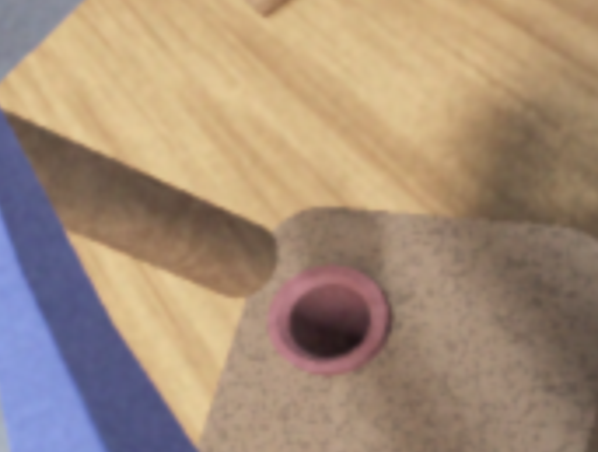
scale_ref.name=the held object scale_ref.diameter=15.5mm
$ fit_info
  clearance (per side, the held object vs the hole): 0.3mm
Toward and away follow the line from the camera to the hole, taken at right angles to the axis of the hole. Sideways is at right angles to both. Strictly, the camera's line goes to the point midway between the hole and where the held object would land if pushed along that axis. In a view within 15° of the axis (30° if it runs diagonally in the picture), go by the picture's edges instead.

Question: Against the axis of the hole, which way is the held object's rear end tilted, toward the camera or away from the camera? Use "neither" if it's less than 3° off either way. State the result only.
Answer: away
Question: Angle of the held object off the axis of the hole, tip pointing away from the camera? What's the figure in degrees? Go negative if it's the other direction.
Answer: -4
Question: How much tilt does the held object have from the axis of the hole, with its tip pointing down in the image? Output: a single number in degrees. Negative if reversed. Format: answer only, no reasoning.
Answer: -7
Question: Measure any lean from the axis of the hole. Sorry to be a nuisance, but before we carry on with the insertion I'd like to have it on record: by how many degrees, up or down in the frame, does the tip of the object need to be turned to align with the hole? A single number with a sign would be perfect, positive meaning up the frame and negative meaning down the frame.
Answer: -7°
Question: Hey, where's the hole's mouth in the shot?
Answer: (323, 317)
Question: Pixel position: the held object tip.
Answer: (241, 260)
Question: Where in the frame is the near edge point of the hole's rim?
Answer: (357, 338)
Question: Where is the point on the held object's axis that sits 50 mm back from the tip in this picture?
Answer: (36, 171)
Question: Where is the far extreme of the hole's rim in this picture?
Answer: (292, 297)
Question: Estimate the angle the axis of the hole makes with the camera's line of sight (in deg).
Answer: 35°
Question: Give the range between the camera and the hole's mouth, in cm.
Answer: 23.7 cm
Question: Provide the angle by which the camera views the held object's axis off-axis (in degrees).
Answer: 43°
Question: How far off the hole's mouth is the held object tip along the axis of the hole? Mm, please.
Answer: 29 mm
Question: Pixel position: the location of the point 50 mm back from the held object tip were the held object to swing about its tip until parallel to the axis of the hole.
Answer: (66, 149)
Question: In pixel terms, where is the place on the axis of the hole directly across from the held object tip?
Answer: (236, 262)
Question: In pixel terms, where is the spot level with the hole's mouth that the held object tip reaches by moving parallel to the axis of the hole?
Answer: (328, 315)
